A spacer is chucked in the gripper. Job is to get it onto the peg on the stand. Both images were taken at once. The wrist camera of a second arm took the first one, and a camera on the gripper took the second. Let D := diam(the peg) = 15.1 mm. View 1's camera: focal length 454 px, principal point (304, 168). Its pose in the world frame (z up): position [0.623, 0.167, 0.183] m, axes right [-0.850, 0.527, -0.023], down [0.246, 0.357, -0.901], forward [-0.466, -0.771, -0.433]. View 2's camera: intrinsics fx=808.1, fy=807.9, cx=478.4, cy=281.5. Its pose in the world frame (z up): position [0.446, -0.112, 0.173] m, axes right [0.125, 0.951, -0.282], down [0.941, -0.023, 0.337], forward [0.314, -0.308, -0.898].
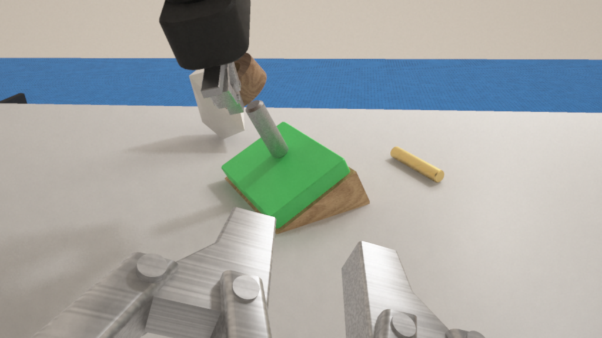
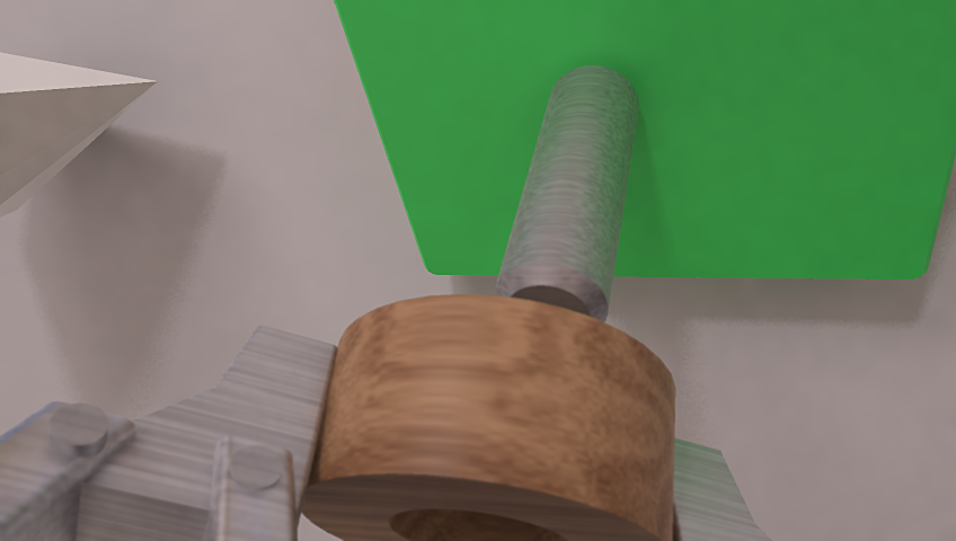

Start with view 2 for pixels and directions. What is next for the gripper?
Tilt the spacer's back end 5° left and 12° towards the camera, pivoting on its leading end. Shift the spacer 3.5 mm right. Then guide it straight on.
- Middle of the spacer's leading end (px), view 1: (245, 90)
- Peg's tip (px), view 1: (253, 104)
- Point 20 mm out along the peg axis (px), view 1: (240, 82)
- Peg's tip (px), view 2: (547, 315)
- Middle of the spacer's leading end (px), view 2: (503, 380)
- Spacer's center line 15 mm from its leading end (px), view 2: (486, 504)
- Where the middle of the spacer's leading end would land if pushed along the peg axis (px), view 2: (521, 309)
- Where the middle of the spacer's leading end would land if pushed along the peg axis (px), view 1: (252, 102)
